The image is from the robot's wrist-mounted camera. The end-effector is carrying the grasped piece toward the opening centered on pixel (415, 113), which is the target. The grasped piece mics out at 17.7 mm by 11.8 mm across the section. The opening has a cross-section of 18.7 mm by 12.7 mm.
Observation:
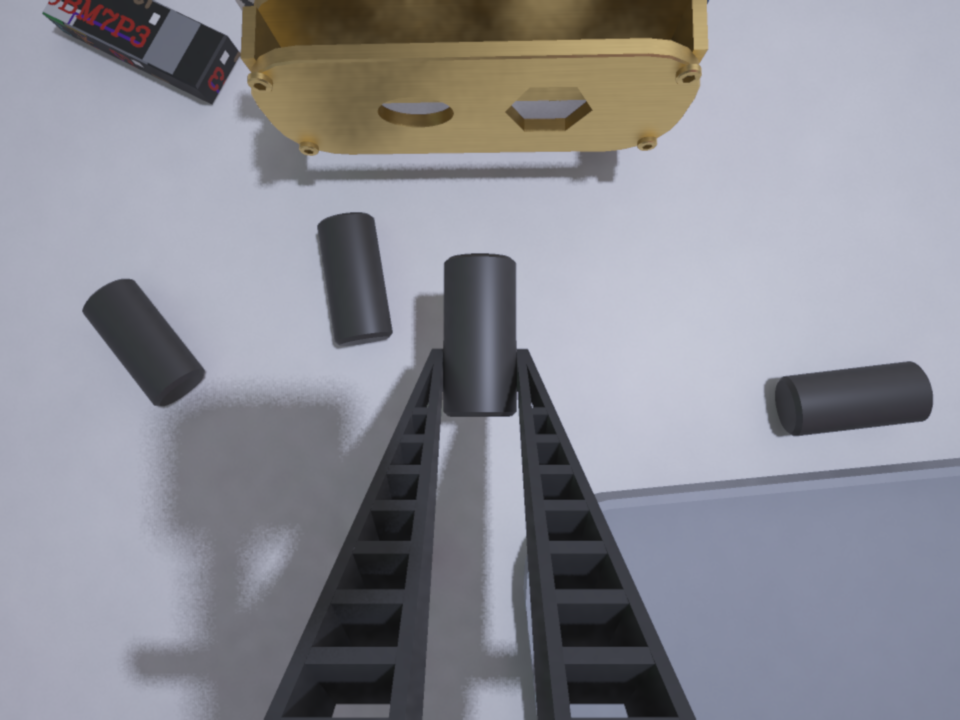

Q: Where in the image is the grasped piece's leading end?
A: (479, 258)

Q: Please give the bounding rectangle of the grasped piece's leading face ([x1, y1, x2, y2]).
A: [448, 253, 511, 263]

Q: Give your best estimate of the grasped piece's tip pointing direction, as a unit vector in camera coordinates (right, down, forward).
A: [0.00, -1.00, 0.08]

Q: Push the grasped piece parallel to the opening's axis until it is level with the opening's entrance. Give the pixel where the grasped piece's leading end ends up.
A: (479, 119)

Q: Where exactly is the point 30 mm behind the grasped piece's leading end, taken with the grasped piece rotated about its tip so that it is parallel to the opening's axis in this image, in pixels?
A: (479, 381)

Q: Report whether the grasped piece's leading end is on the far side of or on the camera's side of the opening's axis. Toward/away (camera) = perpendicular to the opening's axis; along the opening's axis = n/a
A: far side

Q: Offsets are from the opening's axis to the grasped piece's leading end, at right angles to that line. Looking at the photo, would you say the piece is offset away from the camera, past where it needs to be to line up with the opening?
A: Yes

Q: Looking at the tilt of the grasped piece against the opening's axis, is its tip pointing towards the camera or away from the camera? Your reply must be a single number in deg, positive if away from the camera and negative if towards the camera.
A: 0.0

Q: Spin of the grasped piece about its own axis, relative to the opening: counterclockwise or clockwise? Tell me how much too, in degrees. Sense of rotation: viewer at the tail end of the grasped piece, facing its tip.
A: clockwise, 1.6°

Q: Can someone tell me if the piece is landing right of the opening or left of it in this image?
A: It's landing right of it.

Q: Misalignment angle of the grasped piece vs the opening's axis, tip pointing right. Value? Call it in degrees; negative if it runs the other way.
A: 0.0
